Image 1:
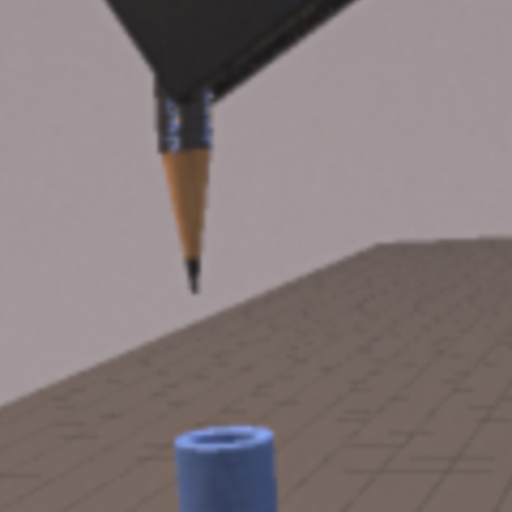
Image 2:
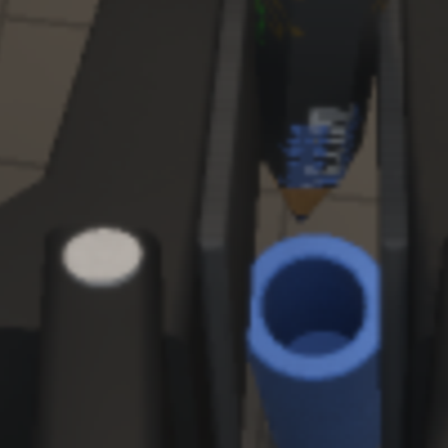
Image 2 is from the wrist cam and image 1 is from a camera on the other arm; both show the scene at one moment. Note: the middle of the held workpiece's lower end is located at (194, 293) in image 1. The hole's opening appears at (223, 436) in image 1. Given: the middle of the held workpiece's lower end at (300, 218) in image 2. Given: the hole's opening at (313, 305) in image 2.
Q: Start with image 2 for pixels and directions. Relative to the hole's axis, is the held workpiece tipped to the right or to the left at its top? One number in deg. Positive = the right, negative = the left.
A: 4

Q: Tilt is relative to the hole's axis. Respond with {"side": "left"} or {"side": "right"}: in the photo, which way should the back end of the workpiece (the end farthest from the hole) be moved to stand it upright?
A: {"side": "left"}
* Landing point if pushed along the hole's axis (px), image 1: (205, 437)

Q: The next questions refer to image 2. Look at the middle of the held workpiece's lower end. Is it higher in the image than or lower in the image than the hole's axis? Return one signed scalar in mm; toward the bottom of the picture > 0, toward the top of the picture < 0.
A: -3

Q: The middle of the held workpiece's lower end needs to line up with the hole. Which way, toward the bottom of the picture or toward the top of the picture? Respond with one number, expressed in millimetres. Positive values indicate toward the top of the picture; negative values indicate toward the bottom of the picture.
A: -3
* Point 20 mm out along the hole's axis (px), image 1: (215, 319)
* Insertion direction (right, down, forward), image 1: [0.07, 0.96, 0.25]
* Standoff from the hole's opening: 25 mm
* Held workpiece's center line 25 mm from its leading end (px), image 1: (185, 139)
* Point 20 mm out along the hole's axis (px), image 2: (307, 258)
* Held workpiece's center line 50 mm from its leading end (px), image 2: (319, 27)
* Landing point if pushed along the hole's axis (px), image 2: (308, 280)
